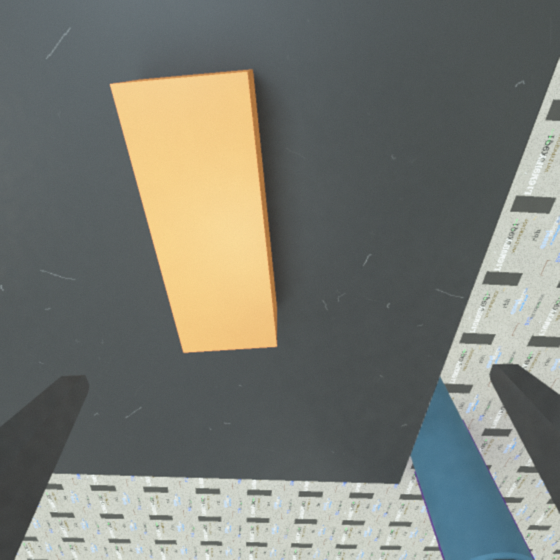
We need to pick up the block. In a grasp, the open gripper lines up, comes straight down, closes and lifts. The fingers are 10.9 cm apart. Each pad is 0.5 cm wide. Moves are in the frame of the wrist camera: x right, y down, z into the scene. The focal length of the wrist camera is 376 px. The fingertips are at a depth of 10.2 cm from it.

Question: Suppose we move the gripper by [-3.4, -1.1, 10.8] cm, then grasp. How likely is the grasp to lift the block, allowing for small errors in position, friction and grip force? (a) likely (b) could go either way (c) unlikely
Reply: b

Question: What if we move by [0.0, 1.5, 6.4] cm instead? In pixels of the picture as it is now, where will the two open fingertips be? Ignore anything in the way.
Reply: [161, 375] and [408, 368]

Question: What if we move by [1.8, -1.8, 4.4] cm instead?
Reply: [191, 302] and [473, 294]

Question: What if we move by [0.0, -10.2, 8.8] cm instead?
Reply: [176, 132] and [392, 124]
